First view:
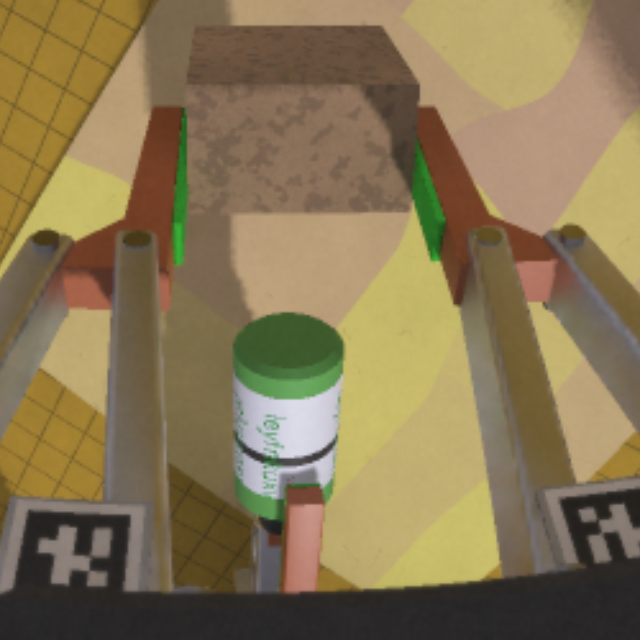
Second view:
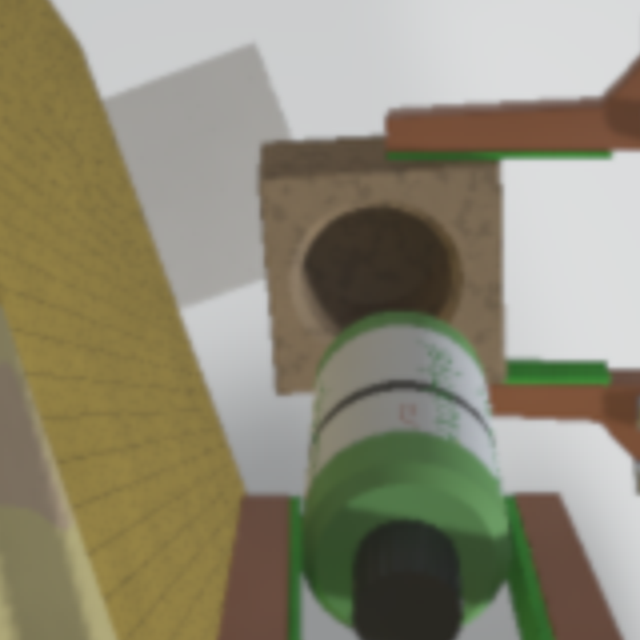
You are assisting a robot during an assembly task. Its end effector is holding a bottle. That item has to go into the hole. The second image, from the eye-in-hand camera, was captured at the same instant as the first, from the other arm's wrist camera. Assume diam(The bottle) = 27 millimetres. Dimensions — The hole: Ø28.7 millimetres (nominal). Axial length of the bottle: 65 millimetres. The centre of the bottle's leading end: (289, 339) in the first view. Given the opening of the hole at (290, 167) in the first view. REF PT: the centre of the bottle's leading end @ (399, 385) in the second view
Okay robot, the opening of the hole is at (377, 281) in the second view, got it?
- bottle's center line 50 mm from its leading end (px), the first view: (283, 482)
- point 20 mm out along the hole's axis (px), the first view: (287, 246)
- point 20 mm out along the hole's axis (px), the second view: (382, 321)
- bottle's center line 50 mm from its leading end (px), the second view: (405, 552)
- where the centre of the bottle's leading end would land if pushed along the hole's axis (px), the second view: (384, 286)
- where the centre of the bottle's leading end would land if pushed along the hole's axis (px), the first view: (294, 169)
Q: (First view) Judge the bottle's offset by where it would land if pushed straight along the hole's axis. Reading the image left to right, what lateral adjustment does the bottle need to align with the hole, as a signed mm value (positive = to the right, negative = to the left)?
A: -1.0 mm
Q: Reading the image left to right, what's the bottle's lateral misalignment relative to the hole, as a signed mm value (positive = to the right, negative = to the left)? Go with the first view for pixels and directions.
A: +1.0 mm
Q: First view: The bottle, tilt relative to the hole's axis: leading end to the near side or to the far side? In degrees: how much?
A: near side, 3°
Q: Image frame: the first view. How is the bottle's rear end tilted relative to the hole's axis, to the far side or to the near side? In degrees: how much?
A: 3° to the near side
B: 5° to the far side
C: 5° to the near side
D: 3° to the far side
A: D
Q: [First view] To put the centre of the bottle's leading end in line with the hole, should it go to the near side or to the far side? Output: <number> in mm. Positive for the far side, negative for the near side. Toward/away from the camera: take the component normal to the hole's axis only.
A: 1.4
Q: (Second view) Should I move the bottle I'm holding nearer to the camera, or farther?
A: I should move it nearer.
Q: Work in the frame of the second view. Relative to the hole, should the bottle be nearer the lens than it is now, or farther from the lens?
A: Nearer
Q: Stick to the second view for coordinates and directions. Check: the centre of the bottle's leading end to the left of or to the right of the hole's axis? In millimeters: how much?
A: right, 1.3 mm
